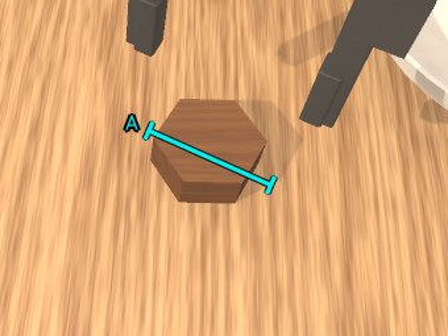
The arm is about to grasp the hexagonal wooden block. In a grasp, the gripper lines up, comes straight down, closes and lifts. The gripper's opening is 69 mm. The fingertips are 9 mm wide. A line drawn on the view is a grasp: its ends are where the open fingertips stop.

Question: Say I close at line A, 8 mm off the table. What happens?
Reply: It's held firmly, and lifts cleanly.
